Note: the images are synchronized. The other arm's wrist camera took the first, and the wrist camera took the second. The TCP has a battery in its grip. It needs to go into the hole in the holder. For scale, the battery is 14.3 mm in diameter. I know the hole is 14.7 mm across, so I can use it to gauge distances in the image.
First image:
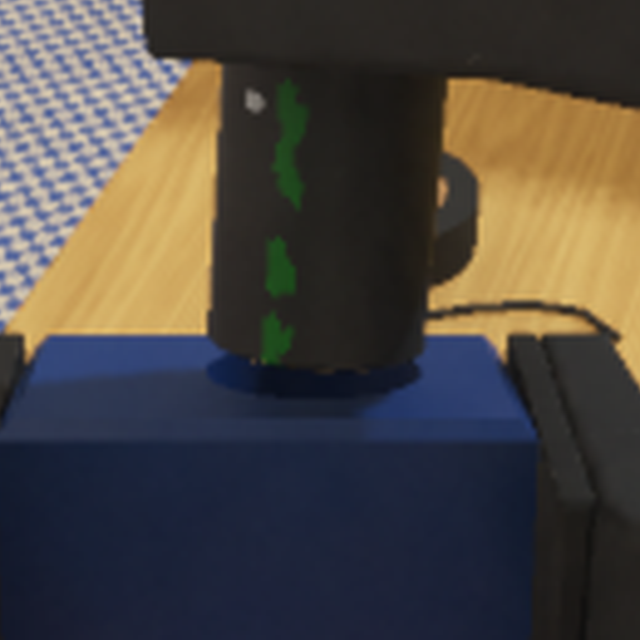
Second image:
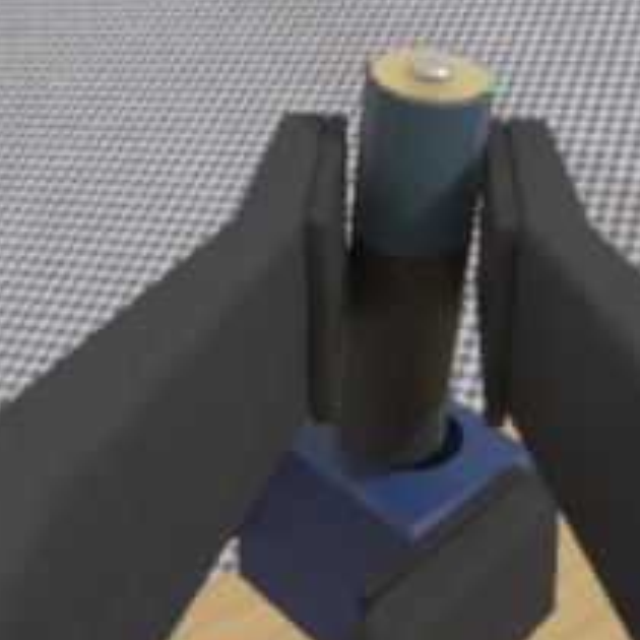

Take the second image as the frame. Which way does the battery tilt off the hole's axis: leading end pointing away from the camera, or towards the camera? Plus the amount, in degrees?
away, 3 degrees
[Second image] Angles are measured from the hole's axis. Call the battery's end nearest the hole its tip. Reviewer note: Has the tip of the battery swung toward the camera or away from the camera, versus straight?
The tip has swung 3° away from the camera.
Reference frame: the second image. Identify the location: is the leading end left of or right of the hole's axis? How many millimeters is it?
left, 3 mm
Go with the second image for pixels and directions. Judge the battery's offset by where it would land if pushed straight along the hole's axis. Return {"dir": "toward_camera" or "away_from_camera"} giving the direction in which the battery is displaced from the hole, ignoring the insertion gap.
{"dir": "toward_camera"}
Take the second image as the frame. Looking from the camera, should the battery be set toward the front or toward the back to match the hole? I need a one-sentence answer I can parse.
It should be set toward the back.
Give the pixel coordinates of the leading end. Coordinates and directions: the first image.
(315, 345)
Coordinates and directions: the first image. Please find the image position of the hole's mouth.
(313, 370)
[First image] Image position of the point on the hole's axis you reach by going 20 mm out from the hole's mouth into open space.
(315, 72)
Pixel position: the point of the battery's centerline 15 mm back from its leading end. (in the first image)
(331, 115)
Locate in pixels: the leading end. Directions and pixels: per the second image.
(387, 429)
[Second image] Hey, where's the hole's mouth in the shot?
(408, 434)
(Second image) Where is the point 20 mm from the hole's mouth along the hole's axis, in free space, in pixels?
(417, 304)
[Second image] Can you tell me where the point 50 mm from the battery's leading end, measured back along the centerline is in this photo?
(430, 73)
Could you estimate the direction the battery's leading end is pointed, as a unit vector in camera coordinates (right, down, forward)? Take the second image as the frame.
[-0.11, 0.87, 0.49]
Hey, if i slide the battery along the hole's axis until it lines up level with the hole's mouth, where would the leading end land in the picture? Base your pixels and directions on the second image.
(386, 446)
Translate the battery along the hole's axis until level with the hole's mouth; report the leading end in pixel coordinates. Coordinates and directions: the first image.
(315, 385)
